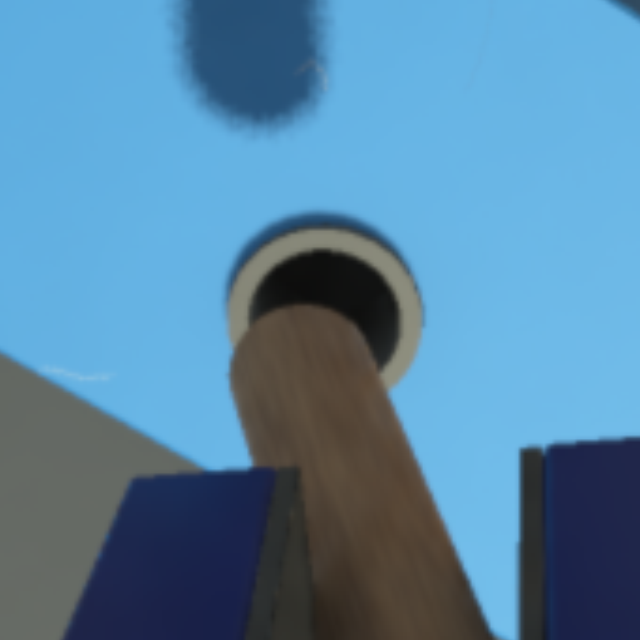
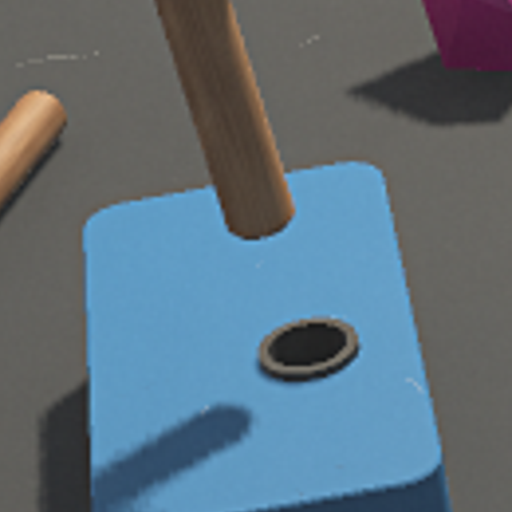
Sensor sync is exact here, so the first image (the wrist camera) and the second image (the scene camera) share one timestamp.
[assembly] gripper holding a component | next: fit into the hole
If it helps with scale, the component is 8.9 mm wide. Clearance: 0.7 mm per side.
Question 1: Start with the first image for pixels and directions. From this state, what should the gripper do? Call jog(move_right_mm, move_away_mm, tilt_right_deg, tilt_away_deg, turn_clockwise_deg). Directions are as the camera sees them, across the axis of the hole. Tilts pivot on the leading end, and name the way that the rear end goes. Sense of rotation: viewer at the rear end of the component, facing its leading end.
jog(1.1, 3.2, -9, 3, 0)
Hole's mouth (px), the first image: (324, 322)
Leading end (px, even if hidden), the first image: (299, 368)
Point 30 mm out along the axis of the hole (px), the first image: (297, 480)
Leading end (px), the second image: (264, 228)
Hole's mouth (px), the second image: (307, 344)
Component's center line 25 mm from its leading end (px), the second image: (207, 47)
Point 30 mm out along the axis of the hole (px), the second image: (268, 141)
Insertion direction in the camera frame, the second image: [0.16, 0.89, 0.42]
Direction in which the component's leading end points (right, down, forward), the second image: [0.28, 0.91, 0.30]
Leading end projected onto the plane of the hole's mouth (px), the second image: (289, 357)
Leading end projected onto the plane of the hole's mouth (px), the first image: (316, 275)
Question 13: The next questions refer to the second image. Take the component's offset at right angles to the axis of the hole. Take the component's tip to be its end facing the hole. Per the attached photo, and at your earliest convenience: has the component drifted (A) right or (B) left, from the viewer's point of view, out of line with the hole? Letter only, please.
B
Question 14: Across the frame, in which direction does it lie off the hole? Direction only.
left
